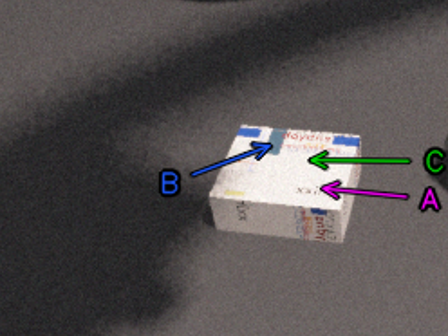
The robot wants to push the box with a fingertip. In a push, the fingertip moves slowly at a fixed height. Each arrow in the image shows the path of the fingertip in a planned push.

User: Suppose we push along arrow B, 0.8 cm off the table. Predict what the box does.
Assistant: It slides, and turns clockwise by about 25° (seen from above).
